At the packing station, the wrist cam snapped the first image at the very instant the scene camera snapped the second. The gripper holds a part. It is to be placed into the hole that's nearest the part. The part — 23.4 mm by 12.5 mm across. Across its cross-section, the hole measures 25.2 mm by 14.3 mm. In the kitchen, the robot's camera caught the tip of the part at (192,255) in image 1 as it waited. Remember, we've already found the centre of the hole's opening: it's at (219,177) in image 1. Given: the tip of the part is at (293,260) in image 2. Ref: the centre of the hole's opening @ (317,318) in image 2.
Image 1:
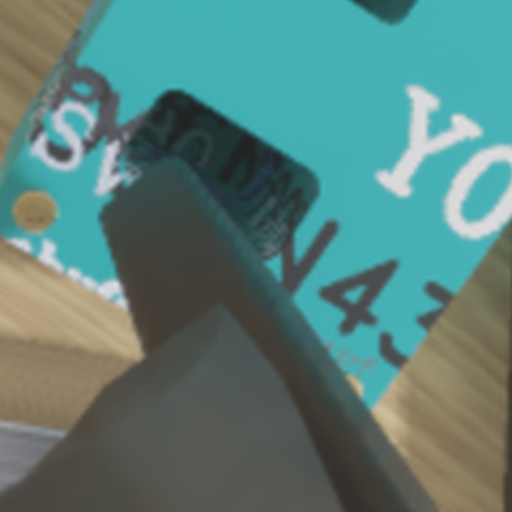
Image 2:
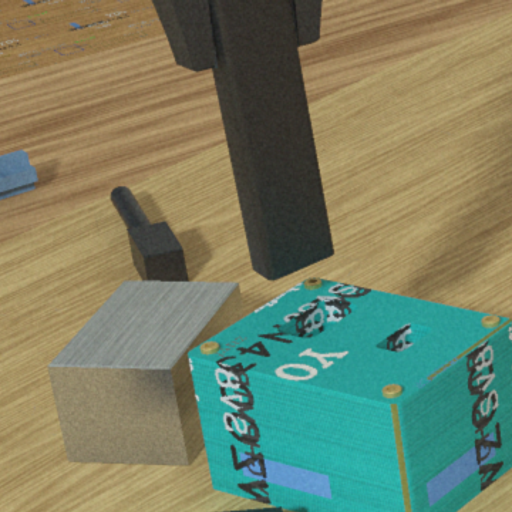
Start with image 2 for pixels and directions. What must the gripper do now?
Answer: Tilt the part's tail end 5 degrees to the far side, pivoting on its leading end. Roll it 20 degrees counterclockwise, as seen from its tail end. Move the part 4.6 mm right and 5.6 mm to the near side. Then slide it straight in.
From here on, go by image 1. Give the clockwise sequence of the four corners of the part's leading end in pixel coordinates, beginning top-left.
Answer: (90,214), (175,148), (290,294), (209,357)
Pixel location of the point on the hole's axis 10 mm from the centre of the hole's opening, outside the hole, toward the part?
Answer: (226,195)
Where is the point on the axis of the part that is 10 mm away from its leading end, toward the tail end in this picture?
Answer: (206,281)
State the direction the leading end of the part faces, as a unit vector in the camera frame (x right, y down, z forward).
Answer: [-0.14, -0.30, 0.94]
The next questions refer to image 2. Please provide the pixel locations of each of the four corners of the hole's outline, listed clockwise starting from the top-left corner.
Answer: (273,331), (325,298), (362,305), (310,339)
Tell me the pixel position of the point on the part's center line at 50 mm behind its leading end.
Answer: (265,110)
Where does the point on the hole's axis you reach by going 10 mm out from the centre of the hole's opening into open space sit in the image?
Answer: (313,288)
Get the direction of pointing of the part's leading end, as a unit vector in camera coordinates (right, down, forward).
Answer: [0.08, 0.83, 0.55]
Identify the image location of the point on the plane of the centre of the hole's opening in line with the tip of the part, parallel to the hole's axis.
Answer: (301,313)
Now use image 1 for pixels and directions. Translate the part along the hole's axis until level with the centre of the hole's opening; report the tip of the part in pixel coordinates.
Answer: (184,217)
